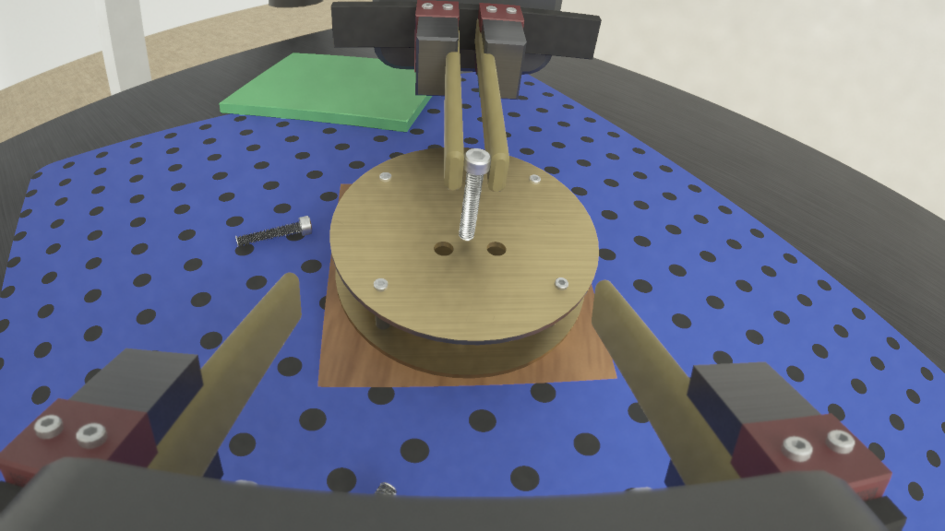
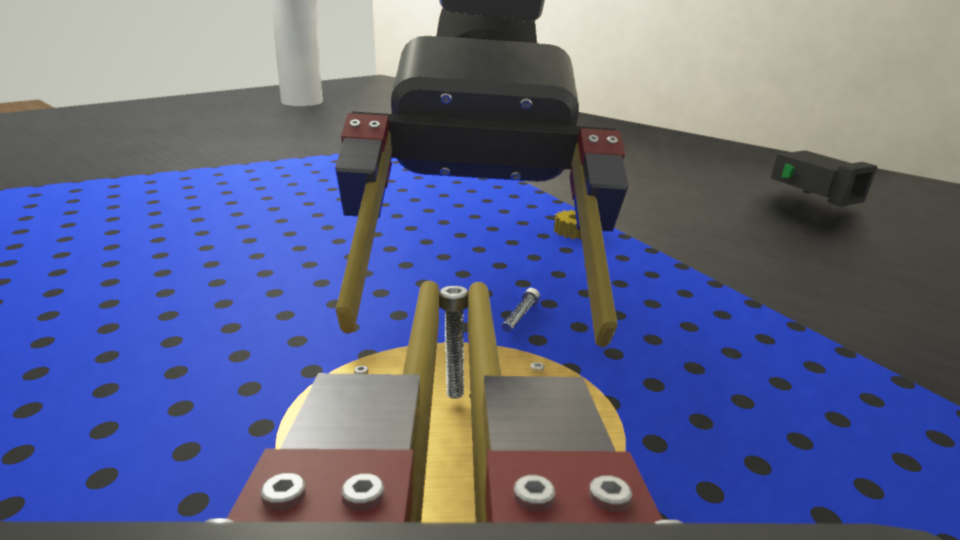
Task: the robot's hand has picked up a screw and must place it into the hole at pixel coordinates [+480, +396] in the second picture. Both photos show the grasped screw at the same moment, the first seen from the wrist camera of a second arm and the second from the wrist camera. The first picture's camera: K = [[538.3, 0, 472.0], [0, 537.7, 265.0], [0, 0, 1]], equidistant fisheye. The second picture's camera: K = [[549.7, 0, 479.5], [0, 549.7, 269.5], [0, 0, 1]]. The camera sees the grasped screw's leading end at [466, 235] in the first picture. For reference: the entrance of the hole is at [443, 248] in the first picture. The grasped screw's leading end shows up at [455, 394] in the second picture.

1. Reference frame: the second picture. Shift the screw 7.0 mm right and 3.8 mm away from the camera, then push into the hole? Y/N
Yes. It's already straight, so go ahead.
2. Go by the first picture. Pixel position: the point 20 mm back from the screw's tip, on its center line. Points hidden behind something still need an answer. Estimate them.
[473, 186]
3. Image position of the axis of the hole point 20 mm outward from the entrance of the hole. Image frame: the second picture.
[481, 332]
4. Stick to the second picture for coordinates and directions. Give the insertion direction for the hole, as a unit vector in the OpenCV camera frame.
[-0.02, 0.95, 0.32]
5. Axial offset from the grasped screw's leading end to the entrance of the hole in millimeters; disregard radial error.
2.6 mm
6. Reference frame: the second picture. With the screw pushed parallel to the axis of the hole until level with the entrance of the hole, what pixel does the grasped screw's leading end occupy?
[455, 402]
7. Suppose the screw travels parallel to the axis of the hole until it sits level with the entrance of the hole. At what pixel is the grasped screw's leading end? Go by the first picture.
[465, 241]
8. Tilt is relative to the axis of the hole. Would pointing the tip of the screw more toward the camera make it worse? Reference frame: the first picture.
Yes
